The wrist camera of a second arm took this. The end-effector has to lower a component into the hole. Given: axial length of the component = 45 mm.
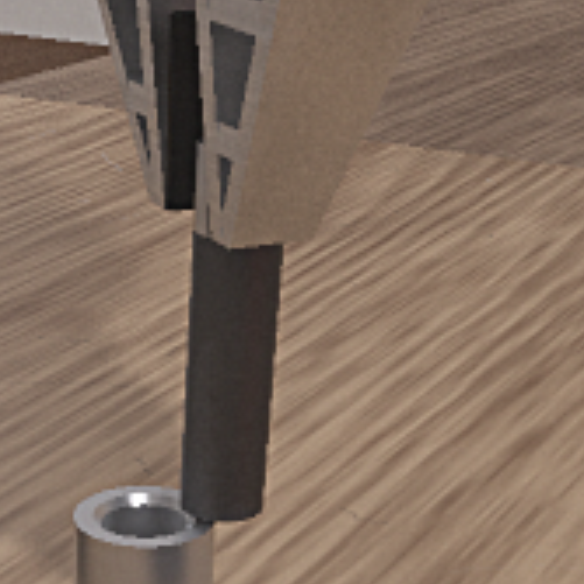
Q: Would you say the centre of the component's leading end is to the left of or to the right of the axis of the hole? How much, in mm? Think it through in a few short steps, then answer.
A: Tip at (220, 508), hole at (144, 515)
Gap along the axis ≈ 0.4 mm
Pushed straight in, it lands at (220, 511)
Its miss has a component of 75.8 px right
Scale that way ≈ 8.02 px/mm
Offset = 75.8 / 8.02 = 9.5 mm
Answer: Right, 9.5 mm
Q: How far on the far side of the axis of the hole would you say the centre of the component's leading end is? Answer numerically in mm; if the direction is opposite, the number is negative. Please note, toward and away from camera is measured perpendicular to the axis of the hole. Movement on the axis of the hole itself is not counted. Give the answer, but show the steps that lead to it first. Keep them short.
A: Tip at (220, 508), hole at (144, 515)
Gap along the axis ≈ 0.4 mm
Pushed straight in, it lands at (220, 511)
Its miss has a component of 5.7 px to the far side
Scale that way ≈ 3.4 px/mm
Offset = 5.7 / 3.4 = 1.7 mm
Answer: 1.7
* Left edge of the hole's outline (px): (101, 514)
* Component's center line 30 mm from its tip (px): (236, 265)
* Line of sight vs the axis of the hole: 65 deg
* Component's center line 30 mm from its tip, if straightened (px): (232, 269)
